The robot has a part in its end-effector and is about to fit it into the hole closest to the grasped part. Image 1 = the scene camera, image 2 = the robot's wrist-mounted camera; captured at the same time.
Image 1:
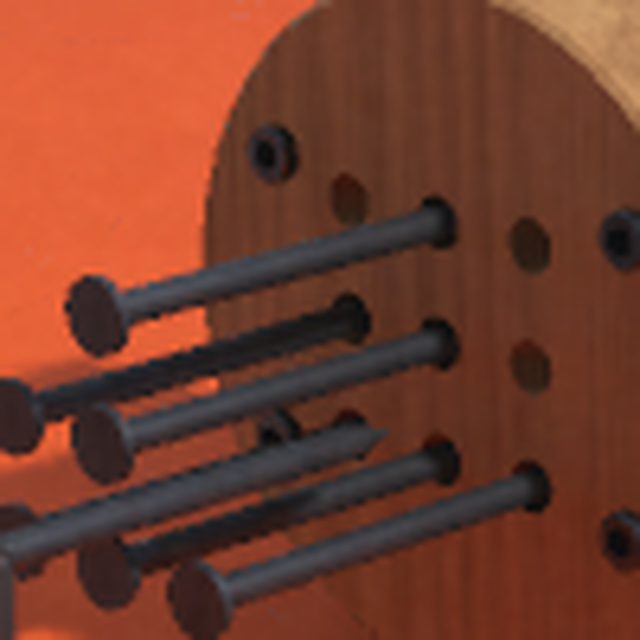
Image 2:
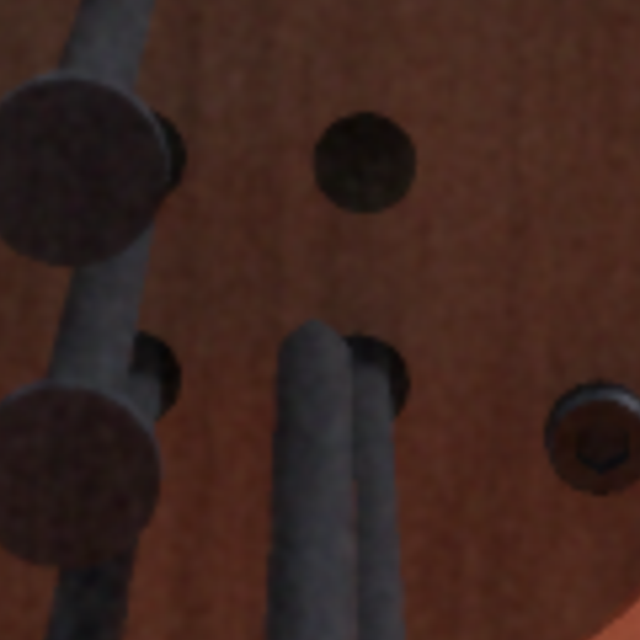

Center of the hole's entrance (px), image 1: x=530, y=367
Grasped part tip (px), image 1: x=387, y=430
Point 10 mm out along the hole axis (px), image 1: x=454, y=391
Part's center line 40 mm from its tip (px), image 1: x=42, y=541
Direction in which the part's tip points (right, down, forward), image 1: [0.61, -0.26, 0.75]
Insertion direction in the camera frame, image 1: [0.61, -0.26, 0.75]
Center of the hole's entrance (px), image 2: x=364, y=163
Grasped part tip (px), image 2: x=313, y=323
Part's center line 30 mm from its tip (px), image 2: x=311, y=606
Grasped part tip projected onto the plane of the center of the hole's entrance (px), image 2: x=314, y=216
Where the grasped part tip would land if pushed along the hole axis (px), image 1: x=511, y=391
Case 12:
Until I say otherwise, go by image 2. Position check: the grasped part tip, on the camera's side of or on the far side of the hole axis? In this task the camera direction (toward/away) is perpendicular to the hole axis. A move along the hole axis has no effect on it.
Far side
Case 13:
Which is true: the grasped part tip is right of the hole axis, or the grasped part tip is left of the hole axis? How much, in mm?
Left, 2.5 mm
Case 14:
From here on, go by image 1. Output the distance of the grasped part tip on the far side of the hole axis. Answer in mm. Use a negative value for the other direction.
+3.3
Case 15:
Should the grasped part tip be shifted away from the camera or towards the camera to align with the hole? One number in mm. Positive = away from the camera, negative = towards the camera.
-3.3
